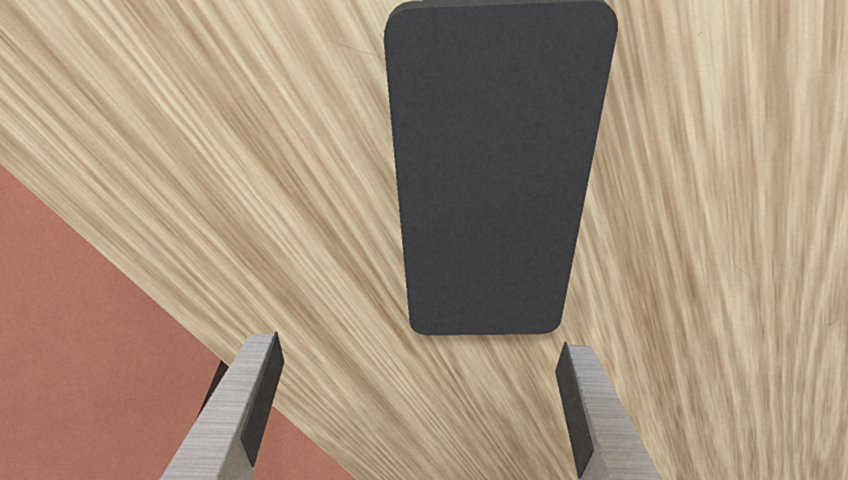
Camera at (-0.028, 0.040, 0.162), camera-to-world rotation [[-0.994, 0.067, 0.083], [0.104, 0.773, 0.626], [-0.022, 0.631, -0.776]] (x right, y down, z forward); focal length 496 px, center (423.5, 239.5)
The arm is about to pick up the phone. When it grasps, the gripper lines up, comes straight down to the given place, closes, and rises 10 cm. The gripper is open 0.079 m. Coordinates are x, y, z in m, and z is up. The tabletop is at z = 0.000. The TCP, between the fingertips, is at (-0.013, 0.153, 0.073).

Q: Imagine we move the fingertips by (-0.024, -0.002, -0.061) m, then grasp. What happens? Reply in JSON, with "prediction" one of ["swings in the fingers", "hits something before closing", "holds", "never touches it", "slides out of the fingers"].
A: {"prediction": "never touches it"}
